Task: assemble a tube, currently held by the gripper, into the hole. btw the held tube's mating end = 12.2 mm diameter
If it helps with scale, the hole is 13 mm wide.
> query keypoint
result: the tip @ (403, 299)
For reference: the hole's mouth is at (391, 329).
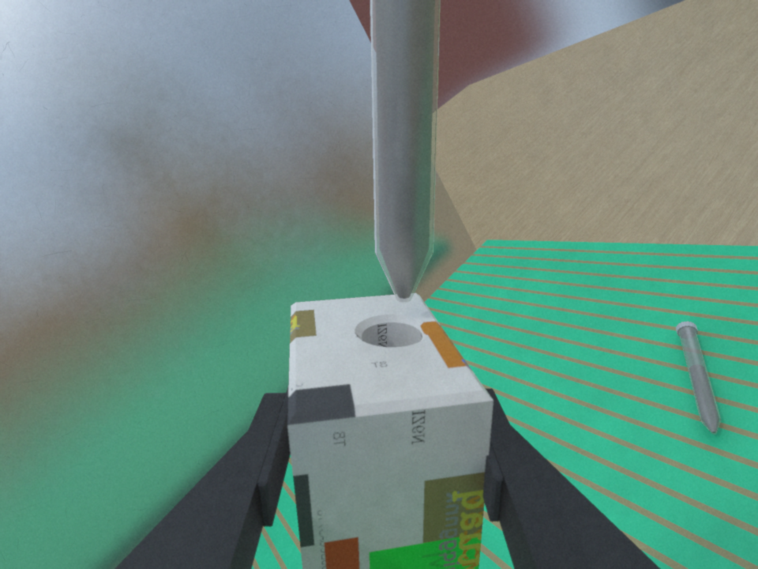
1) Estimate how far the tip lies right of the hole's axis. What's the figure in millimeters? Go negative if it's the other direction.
2.6

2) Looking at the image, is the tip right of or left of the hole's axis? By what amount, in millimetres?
Right, 2.6 mm

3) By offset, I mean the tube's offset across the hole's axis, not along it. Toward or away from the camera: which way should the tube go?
Toward the camera

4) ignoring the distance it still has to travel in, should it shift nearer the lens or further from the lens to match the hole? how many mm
nearer the lens, 4.5 mm
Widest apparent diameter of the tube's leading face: 14 px
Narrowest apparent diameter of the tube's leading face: 5 px
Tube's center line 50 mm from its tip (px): (405, 41)
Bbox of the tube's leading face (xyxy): [397, 297, 410, 302]
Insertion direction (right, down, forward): [0.02, 0.94, 0.35]
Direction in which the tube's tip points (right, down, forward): [0.02, 0.94, 0.35]
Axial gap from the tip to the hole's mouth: 5.0 mm
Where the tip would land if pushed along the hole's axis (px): (403, 320)
